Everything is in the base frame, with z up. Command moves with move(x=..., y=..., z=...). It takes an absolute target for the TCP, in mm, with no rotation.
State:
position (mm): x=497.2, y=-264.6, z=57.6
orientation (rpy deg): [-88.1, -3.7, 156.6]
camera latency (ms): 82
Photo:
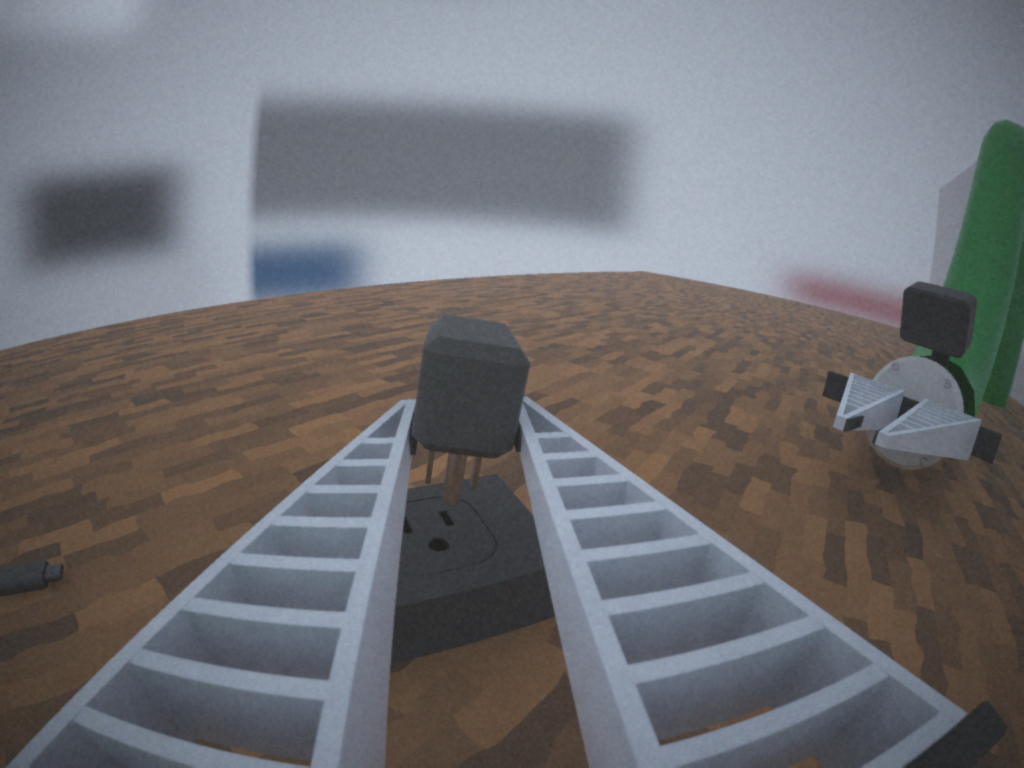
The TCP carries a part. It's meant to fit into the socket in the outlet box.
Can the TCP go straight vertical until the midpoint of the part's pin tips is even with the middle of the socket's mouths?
move(x=497.2, y=-264.6, z=43.7)
